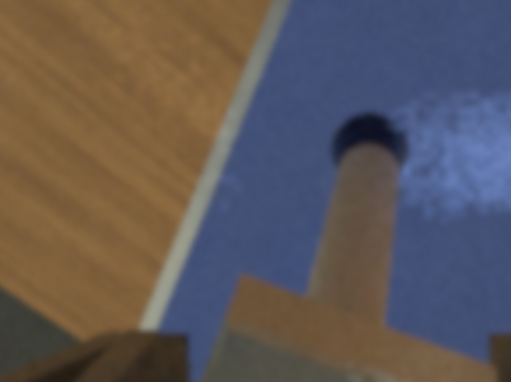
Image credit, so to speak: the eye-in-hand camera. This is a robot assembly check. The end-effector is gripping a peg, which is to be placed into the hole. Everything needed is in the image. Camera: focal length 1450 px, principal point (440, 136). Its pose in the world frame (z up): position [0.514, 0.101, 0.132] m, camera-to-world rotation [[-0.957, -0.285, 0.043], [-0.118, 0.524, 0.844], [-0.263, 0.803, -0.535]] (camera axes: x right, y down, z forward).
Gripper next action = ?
It's lined up and straight, so slide it straight in.
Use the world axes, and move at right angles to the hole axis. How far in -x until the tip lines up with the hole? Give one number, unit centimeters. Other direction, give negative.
0.0
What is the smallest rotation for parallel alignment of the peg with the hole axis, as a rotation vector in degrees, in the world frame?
[-1, -1, -1]
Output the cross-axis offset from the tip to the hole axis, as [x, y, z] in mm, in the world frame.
[0.1, 0.2, 0.2]
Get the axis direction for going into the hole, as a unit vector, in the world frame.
[0.13, 0.68, -0.72]
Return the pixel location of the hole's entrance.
(369, 150)
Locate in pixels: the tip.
(369, 172)
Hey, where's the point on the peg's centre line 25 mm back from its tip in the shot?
(355, 250)
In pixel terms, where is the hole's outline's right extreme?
(408, 154)
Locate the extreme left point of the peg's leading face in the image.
(347, 170)
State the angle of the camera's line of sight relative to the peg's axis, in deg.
16
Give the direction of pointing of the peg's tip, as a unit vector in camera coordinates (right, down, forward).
[0.00, -0.24, 0.97]
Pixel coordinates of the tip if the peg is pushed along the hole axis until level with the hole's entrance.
(371, 148)
